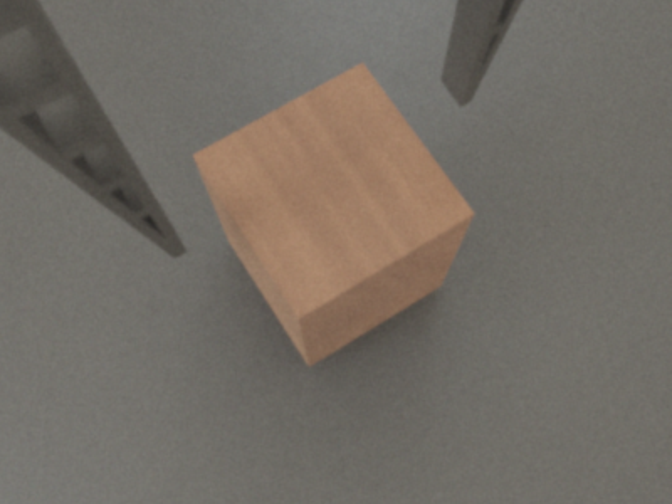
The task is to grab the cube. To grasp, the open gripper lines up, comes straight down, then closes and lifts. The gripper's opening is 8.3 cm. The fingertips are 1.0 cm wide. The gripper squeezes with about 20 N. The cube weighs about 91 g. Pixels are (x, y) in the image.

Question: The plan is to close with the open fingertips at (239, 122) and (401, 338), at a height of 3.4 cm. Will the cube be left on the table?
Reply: No.
